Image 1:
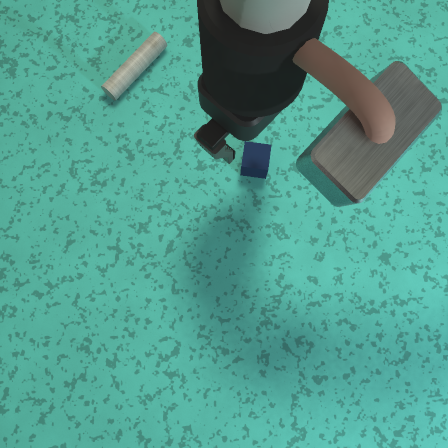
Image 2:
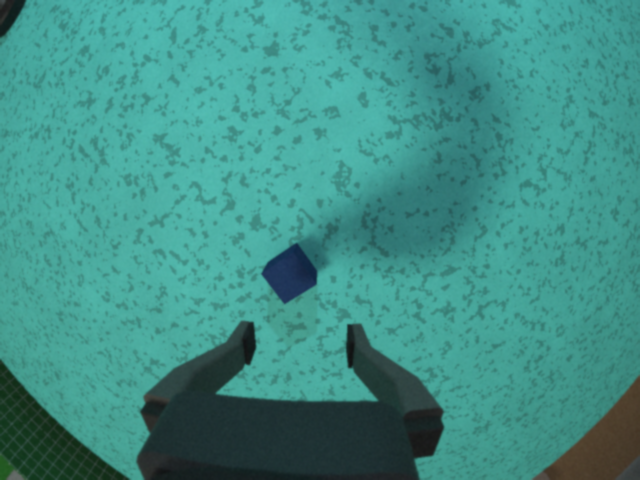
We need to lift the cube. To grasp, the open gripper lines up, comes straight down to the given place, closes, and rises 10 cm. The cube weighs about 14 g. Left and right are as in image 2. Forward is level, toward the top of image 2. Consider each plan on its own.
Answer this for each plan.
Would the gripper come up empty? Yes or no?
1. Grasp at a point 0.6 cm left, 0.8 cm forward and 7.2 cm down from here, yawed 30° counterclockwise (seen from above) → No
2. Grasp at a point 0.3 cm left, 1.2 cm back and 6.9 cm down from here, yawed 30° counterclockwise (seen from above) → Yes
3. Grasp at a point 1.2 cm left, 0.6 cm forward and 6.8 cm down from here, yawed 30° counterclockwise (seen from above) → No
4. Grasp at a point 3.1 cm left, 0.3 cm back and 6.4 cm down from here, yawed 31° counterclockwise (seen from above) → Yes
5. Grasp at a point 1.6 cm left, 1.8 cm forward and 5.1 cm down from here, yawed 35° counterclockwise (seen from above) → Yes
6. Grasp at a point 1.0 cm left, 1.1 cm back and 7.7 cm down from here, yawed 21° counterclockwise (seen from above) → Yes
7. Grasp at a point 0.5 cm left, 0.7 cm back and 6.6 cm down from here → Yes
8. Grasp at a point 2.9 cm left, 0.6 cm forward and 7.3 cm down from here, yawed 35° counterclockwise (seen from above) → Yes
